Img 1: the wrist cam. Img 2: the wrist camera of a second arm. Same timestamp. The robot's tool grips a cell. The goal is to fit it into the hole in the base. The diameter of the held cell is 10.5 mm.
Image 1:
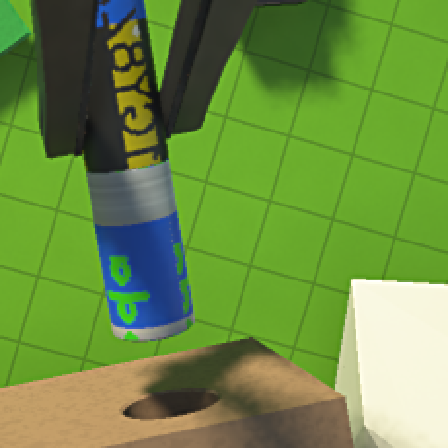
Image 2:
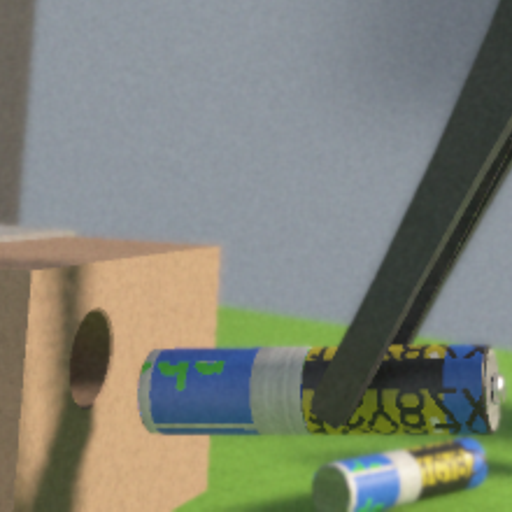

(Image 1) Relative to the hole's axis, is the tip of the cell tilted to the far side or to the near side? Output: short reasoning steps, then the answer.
If it were straight, the cell would be seen about 78° from end-on
It's seen about 73° from end-on
Its tail end leans 78 - 73 = 5° to the near side, so its tip points to the far side
Answer: Far side
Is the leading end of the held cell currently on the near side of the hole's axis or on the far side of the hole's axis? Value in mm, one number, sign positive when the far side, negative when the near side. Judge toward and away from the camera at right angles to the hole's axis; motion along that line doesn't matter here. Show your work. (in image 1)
Image 1: tip at (154, 329), hole at (170, 402)
Image 2: tip at (152, 391), hole at (92, 358)
Let g be the gap along the axis, d the offset away from image 1's camera, and s the offset to the right in image 1
s ≈ -0.4 mm
In image 1 it looks 9.4 mm out along the axis: 0.96 g + 0.27 d = 9.4
In image 2 it looks 3.3 mm across the axis (down is positive): 1.0 d - 0.01 s = 3.3
Solving: g = 8.9 mm, d = 3.3 mm
Answer: +3.3
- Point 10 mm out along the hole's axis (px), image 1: (156, 325)
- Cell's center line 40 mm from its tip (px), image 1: (102, 15)
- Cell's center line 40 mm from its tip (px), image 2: (460, 389)
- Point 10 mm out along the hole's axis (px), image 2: (163, 364)
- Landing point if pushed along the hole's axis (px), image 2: (89, 385)
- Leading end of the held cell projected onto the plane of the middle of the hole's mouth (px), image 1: (166, 396)
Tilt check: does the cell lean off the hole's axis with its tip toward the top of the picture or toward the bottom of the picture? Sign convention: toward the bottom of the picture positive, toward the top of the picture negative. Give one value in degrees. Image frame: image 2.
+5
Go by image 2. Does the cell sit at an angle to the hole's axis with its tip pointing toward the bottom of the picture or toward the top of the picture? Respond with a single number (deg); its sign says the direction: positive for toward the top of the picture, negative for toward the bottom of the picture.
-5
